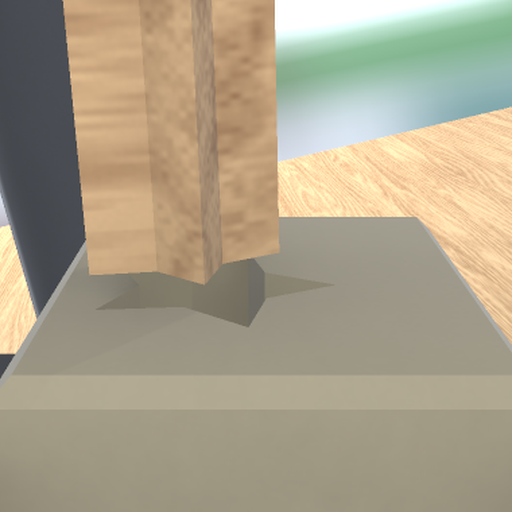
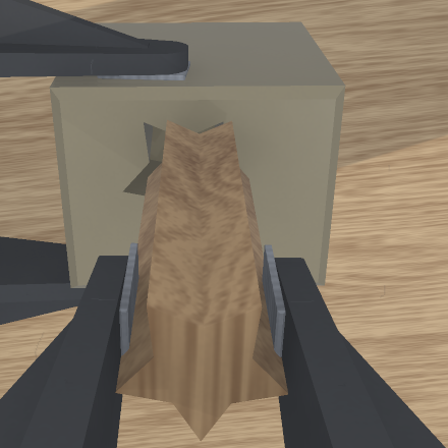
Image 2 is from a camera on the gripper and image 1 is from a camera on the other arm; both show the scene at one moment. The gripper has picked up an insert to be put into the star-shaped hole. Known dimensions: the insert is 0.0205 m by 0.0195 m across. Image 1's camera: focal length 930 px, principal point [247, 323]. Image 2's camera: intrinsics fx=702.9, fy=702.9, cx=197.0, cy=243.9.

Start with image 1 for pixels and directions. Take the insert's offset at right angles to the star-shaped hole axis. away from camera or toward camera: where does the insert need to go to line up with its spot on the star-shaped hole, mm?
toward camera, 3.2 mm

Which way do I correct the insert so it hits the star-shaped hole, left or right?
right

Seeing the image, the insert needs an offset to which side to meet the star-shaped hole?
The right

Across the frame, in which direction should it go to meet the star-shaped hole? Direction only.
right

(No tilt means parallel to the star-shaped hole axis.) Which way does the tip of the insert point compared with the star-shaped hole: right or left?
Right
